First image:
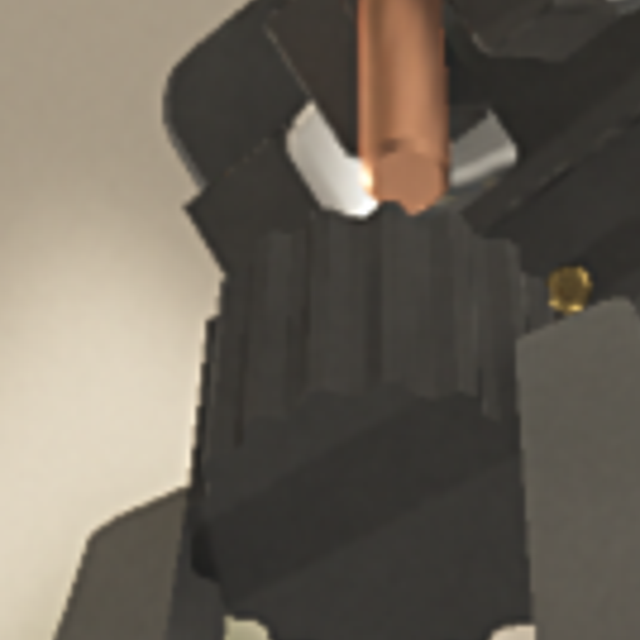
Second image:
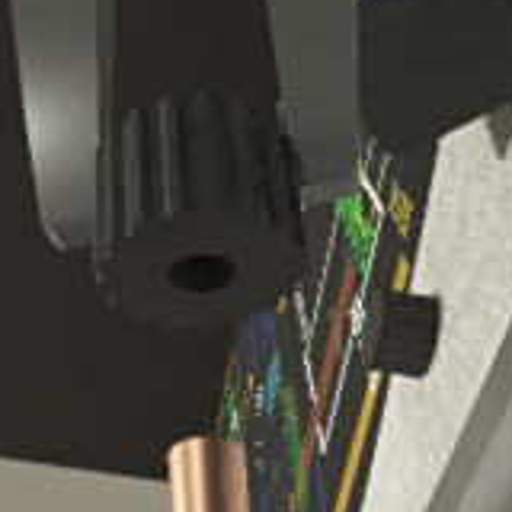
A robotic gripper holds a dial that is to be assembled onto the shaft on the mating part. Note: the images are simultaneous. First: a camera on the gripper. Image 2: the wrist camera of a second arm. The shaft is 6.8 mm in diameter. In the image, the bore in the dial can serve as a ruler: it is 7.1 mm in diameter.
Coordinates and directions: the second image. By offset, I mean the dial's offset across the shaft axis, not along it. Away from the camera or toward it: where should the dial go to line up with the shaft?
Toward it
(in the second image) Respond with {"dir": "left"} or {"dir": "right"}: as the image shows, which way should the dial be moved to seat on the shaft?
{"dir": "left"}
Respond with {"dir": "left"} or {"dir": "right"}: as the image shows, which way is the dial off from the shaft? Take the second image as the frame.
{"dir": "right"}
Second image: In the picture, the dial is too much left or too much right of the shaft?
Too much right
